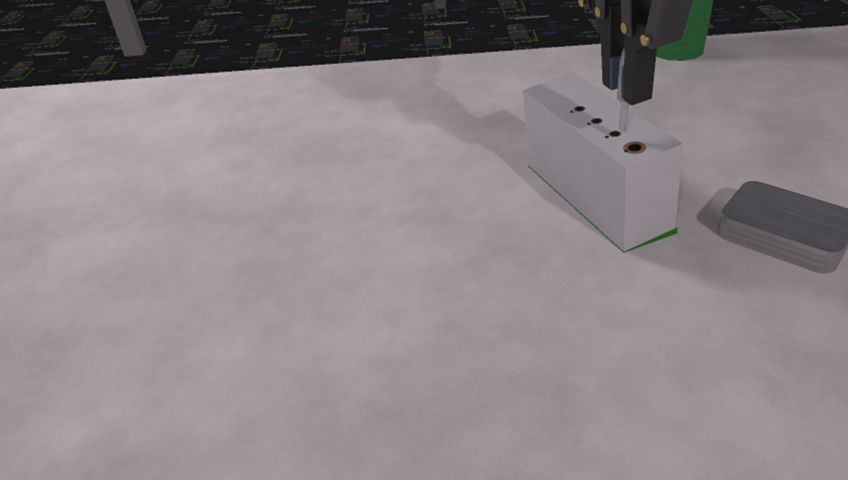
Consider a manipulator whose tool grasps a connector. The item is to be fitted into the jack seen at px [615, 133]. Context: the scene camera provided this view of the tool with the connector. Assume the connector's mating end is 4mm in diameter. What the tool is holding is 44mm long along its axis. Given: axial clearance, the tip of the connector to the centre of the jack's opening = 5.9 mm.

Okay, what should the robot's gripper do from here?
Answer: Swing the connector's back end 3° left, pivoting on its tip. Move the connector 3.7 mm left and 5.9 mm farther from the camera. Then guide it straight in.
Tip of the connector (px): [622, 130]
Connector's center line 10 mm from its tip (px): [624, 112]
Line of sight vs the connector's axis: 58°
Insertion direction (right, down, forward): [0.17, 0.75, 0.64]
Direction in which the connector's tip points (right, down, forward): [0.12, 0.76, 0.64]
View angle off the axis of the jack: 57°
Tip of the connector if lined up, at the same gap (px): [615, 123]
